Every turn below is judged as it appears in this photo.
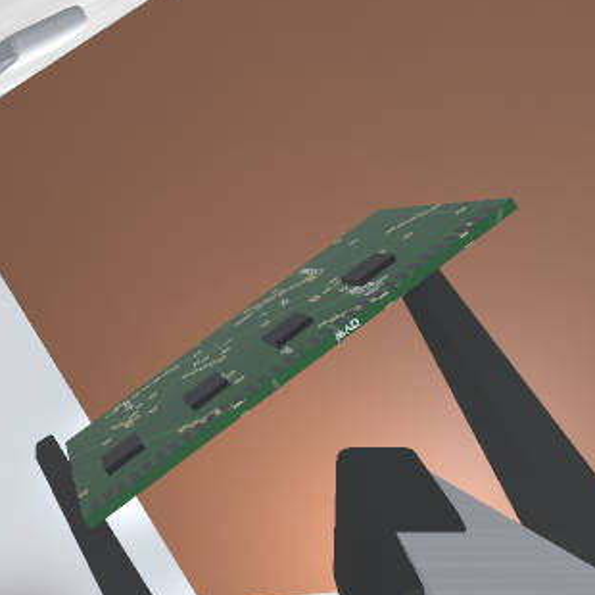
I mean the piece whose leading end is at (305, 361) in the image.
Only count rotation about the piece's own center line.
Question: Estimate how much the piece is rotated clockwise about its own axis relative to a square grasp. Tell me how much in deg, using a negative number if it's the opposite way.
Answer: -6

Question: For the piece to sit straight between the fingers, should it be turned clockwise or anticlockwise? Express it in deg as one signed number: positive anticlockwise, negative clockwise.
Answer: -6
